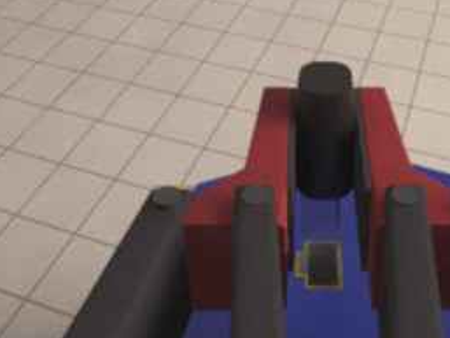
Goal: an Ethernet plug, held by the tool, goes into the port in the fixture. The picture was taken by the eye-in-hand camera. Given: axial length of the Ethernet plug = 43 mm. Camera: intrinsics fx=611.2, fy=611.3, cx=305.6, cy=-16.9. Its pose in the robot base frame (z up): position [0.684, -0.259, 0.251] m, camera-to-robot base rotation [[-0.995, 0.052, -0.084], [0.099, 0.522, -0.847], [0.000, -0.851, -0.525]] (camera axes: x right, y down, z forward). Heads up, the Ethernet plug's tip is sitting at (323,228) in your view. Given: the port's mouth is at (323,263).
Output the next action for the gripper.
It's lined up and straight, so slide it straight in.
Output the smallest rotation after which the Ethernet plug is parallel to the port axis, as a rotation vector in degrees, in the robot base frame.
[0, 0, 0]
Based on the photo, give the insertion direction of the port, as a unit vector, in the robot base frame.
[0.01, 0.13, -0.99]
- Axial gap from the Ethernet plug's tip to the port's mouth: 12.0 mm
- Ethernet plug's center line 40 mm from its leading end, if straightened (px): (325,87)
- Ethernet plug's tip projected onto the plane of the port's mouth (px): (323,264)
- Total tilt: 0°
